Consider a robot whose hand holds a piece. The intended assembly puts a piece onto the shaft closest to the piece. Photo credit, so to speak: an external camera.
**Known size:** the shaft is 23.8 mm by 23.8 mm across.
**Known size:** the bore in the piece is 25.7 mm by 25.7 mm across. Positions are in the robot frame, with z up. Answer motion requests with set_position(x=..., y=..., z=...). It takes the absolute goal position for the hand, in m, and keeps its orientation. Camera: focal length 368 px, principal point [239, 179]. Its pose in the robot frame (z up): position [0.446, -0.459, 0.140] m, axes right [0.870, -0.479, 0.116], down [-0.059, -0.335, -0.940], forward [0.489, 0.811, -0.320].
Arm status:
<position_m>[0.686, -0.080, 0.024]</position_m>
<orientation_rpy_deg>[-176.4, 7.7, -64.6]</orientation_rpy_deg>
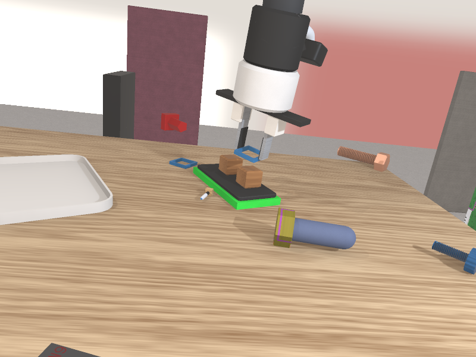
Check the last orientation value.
[-176.4, 7.7, -64.6]
